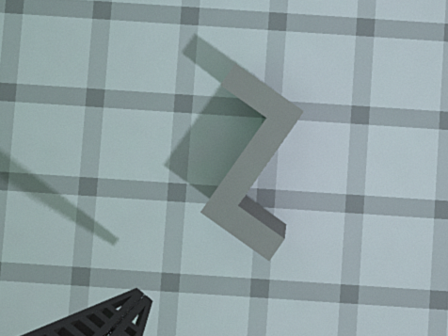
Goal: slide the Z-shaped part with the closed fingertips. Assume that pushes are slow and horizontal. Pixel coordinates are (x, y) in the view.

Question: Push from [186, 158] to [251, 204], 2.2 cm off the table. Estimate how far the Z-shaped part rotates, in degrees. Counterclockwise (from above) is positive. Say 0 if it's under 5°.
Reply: 31
